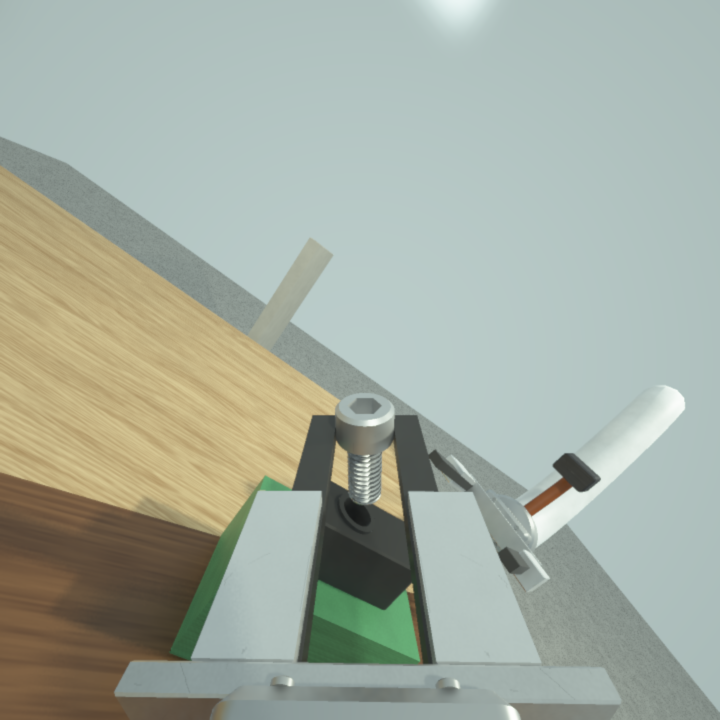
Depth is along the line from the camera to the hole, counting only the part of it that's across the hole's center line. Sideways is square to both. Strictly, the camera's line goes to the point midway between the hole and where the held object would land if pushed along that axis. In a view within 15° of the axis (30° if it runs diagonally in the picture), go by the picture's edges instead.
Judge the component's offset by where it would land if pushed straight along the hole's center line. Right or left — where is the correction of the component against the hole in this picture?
Right

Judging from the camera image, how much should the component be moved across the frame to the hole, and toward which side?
4.0 mm toward the right

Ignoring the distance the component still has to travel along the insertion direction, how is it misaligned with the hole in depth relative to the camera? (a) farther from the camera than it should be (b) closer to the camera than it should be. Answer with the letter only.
b

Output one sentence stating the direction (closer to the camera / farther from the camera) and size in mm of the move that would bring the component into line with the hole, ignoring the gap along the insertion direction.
Move it 13.9 mm farther from the camera.

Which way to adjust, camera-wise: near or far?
Far.

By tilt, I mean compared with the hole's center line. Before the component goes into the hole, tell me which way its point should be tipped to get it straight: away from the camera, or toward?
Toward

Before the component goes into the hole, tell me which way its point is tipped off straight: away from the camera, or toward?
Away

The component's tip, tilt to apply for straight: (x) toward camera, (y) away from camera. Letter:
x

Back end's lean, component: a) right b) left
b

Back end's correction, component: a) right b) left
a

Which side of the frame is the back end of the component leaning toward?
Left
